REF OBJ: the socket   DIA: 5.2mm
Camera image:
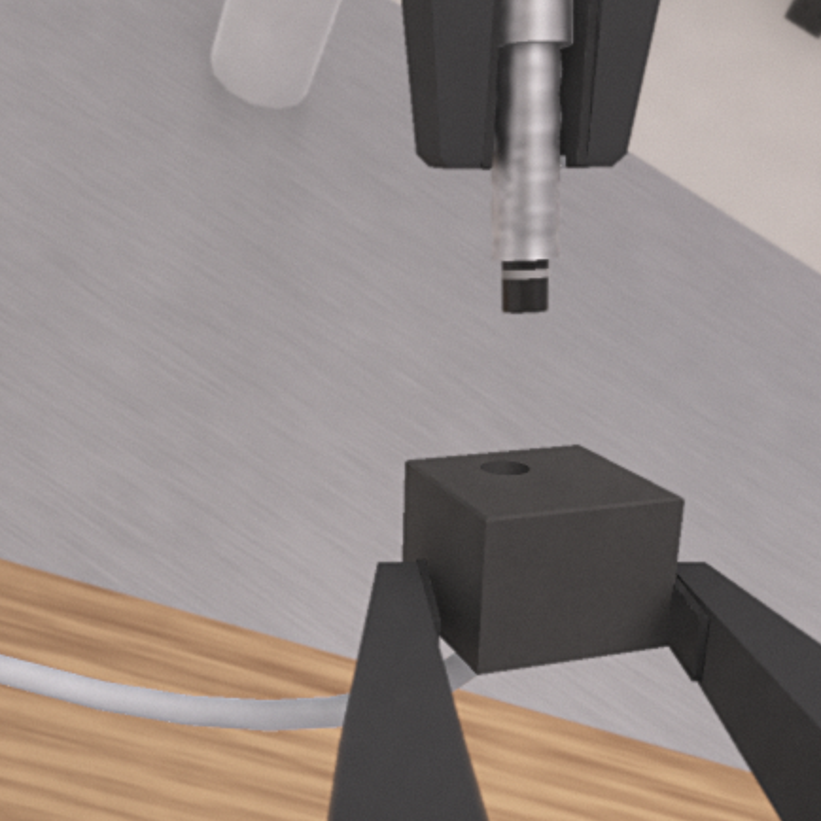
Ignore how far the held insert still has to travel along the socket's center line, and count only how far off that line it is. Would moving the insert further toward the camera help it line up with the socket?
No

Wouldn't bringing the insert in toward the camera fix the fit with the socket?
No

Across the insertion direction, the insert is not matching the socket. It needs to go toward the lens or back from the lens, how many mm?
Back from the lens, 2.0 mm.

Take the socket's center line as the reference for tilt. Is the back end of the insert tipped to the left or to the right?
left

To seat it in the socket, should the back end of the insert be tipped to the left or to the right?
right

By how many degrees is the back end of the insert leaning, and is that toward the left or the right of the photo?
4°, toward the left.

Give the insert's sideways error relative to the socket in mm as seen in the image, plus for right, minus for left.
+1.0 mm

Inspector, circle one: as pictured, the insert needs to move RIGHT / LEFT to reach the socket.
Left

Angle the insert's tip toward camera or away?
away

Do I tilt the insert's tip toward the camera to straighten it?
No.
